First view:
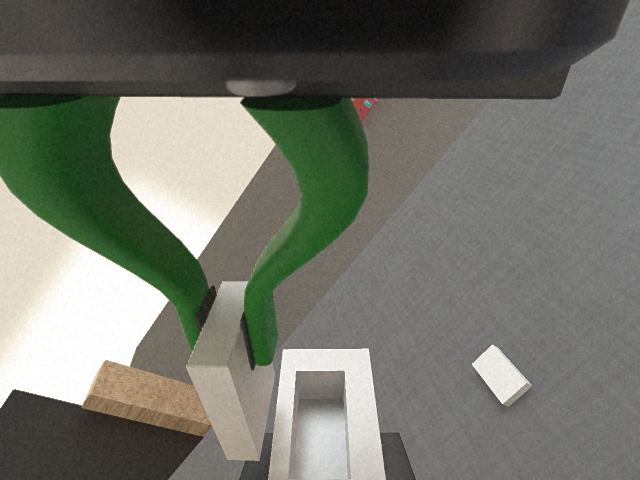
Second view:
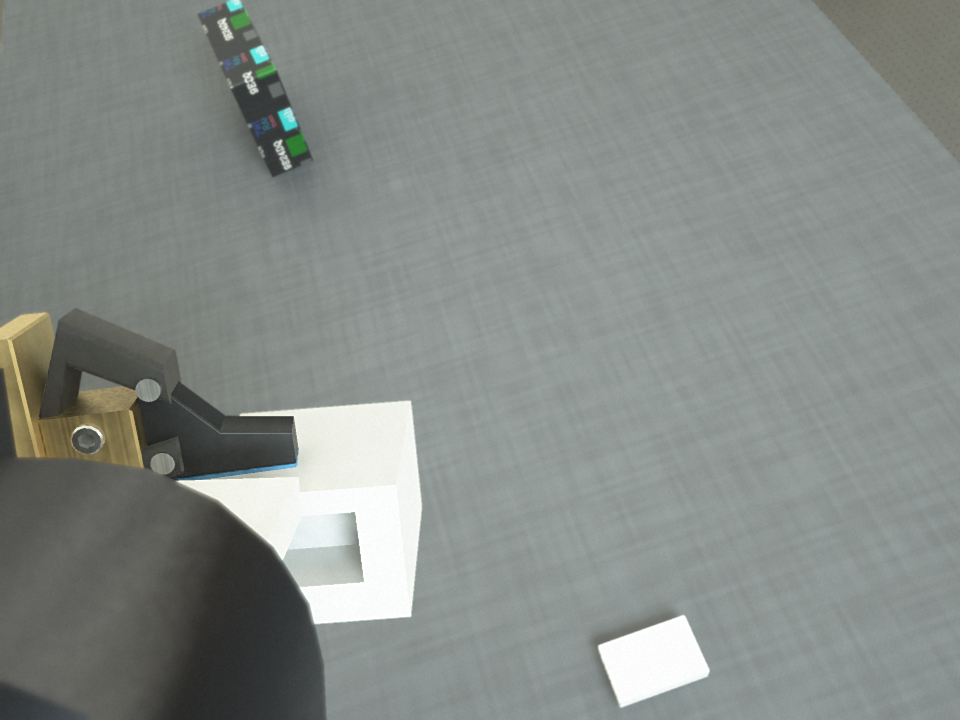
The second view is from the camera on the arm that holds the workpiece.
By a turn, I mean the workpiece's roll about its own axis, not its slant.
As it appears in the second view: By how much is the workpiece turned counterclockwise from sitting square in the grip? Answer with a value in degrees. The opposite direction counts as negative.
2
